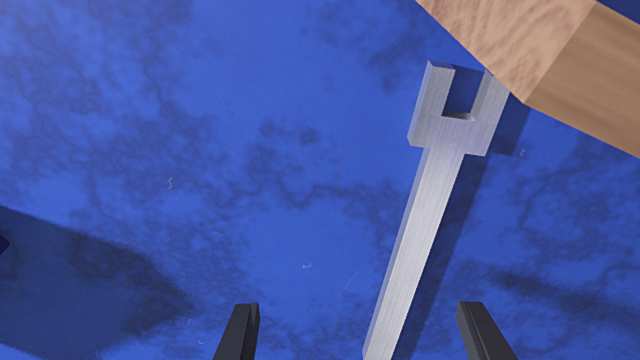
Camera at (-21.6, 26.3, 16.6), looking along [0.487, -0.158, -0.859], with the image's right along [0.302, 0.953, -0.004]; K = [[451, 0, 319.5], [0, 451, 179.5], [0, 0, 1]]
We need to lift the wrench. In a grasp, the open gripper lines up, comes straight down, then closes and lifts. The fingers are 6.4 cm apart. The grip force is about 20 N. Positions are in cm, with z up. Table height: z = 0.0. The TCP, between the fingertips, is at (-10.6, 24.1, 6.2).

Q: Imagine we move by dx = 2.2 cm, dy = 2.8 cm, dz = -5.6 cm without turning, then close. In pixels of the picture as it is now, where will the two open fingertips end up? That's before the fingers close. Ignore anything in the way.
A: (350, 235) and (493, 233)

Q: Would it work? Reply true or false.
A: true

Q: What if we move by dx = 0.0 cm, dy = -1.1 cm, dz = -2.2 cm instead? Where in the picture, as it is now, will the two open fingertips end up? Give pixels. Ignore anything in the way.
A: (240, 270) and (412, 269)

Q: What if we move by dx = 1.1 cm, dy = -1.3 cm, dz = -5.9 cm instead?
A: (256, 234) and (397, 232)

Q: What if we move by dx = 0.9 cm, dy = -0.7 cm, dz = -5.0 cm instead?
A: (266, 240) and (414, 238)

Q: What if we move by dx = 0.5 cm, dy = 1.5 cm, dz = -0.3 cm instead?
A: (308, 304) and (502, 302)

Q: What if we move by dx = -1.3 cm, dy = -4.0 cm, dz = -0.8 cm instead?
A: (138, 292) and (325, 290)

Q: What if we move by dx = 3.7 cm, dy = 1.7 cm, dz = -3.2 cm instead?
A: (338, 304) and (491, 302)

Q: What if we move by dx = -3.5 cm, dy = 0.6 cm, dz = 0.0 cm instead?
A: (233, 223) and (457, 220)
